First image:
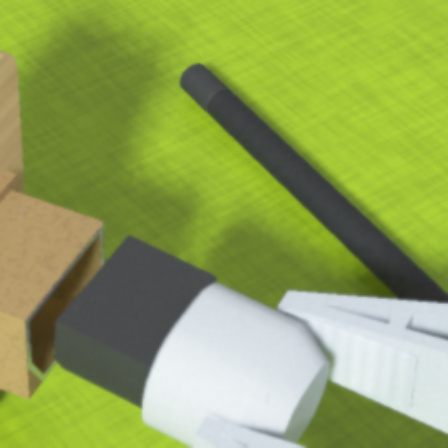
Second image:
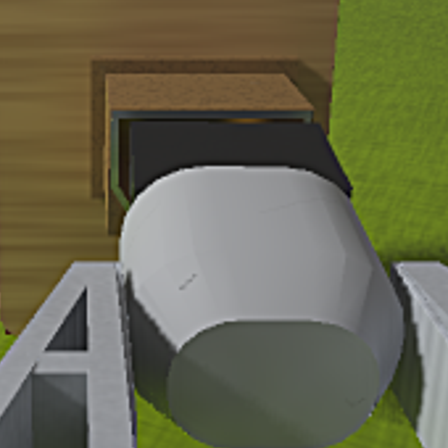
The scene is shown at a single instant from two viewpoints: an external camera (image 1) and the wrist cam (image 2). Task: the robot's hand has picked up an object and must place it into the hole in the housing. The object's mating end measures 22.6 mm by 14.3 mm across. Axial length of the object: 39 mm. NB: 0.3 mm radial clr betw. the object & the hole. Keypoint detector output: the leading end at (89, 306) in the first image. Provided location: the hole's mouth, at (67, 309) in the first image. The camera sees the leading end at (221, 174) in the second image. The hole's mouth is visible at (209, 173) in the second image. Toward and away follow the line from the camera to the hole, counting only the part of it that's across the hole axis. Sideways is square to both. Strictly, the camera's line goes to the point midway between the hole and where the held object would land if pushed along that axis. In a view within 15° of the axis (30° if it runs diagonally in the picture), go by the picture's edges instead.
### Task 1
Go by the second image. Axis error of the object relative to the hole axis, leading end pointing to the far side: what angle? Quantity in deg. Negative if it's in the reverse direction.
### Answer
-6

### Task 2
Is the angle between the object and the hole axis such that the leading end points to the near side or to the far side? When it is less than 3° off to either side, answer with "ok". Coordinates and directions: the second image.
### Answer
Near side

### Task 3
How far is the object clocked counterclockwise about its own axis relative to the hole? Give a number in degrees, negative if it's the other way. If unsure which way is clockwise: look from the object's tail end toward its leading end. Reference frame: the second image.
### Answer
0

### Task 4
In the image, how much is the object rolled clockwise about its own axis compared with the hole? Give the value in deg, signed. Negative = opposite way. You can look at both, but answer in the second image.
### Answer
0

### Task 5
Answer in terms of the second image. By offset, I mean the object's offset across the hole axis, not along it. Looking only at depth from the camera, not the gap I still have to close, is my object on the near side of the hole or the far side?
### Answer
It's on the near side.

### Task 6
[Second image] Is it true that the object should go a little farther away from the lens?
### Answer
Yes

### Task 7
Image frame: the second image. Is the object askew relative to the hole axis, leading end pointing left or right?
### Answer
Right
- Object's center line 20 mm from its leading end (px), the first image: (197, 359)
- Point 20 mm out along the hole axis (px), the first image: (176, 349)
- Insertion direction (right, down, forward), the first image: [-0.90, -0.25, 0.37]
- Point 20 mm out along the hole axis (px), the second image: (234, 240)
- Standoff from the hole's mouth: 3.7 mm
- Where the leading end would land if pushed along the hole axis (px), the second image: (216, 163)
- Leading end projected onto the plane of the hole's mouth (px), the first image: (69, 299)
